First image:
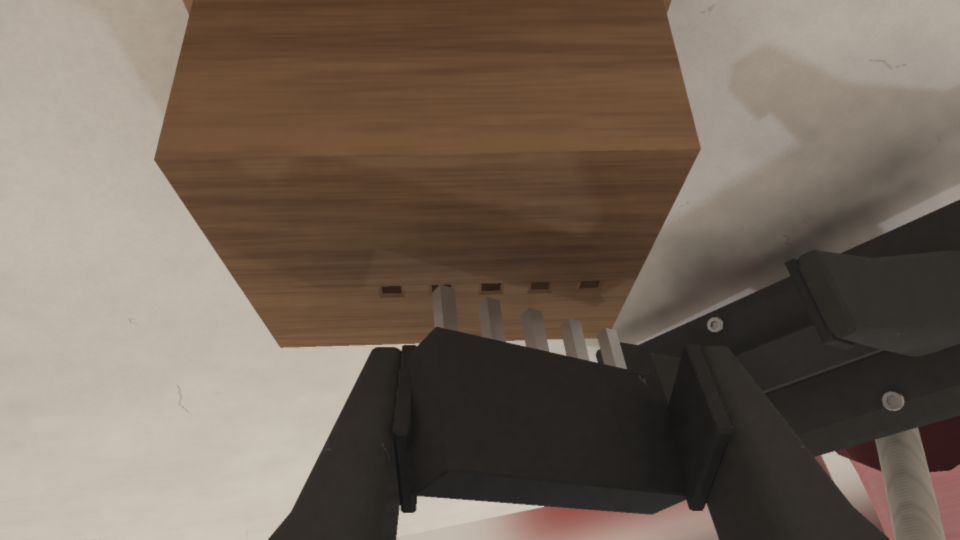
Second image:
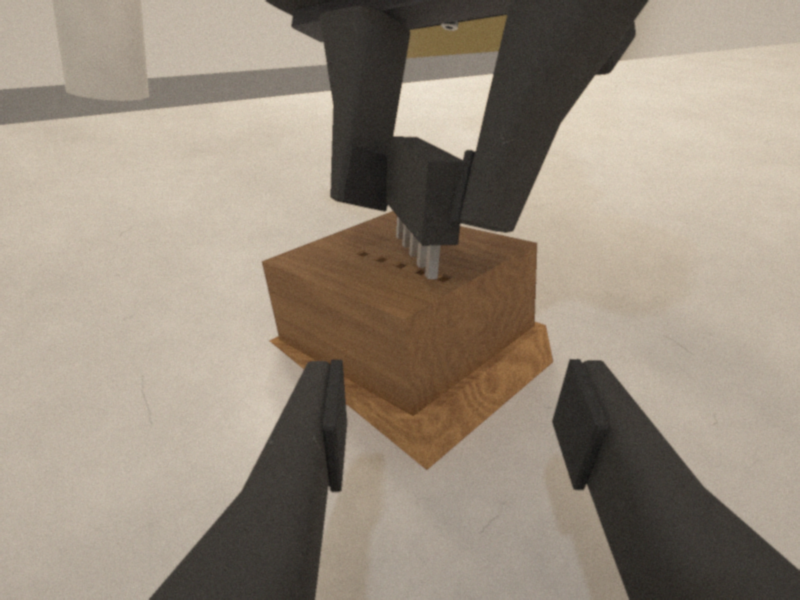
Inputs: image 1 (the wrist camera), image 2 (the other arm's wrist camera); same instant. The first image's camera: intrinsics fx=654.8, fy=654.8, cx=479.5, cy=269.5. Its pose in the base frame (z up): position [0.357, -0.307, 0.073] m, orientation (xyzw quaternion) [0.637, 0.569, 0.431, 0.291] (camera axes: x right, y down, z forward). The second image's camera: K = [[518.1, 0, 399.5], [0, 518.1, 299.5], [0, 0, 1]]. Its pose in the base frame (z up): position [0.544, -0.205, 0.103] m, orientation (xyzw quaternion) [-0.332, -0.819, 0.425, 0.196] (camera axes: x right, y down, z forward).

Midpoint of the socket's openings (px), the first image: [491, 289]
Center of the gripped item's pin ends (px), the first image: [530, 313]
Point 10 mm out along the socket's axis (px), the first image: [494, 347]
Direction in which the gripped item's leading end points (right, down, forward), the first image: [-0.11, -0.80, 0.59]
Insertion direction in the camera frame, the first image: [-0.04, -0.88, 0.47]
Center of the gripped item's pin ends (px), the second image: [414, 255]
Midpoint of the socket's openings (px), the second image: [400, 264]
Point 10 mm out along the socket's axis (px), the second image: [397, 231]
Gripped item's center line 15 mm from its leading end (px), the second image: [418, 201]
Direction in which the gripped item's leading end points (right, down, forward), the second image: [-0.06, 0.91, 0.41]
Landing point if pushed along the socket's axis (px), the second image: [415, 269]
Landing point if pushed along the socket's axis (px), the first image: [528, 288]

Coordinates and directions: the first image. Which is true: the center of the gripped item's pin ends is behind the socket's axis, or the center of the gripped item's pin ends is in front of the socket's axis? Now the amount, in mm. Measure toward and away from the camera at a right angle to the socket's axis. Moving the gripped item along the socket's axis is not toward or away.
Behind, 0.7 mm

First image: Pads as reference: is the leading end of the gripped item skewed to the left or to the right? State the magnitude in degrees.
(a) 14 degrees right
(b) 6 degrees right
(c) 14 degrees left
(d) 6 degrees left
d

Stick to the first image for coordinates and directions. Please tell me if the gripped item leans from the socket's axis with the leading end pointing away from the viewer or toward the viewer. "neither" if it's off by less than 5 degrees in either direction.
Away

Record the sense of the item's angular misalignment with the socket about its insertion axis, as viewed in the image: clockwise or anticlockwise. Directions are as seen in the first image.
clockwise

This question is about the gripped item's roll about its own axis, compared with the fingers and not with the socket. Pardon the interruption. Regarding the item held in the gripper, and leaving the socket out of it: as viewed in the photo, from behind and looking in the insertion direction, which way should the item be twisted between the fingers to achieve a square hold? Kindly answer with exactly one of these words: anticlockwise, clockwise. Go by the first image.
anticlockwise

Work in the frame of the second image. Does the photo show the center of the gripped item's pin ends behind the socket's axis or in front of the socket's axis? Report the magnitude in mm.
In front, 4.5 mm

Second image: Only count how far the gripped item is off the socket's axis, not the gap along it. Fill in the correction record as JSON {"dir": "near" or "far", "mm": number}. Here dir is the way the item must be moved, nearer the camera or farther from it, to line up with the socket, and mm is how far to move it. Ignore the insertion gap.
{"dir": "far", "mm": 4.5}
